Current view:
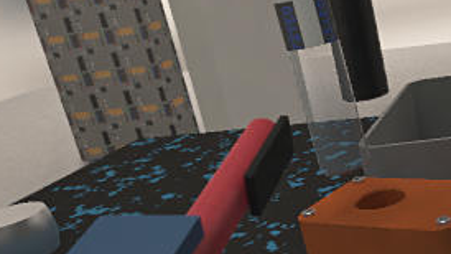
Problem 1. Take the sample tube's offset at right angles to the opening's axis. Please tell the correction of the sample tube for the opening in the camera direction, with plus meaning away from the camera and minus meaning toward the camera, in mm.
+5.2 mm

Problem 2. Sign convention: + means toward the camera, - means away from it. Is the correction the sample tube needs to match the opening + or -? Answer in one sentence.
The correction is -.

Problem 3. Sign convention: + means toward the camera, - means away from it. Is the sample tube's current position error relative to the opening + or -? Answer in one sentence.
The error is +.

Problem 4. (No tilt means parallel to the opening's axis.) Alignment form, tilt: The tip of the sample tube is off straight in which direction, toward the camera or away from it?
The tip is off straight by 3° toward the camera.

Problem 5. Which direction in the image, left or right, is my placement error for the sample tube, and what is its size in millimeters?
Left, 9.9 mm

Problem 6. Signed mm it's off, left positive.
9.9 mm

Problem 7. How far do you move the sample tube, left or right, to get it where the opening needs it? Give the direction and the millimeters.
9.9 mm right

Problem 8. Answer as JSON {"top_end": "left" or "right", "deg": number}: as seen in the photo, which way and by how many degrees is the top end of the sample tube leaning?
{"top_end": "left", "deg": 2}
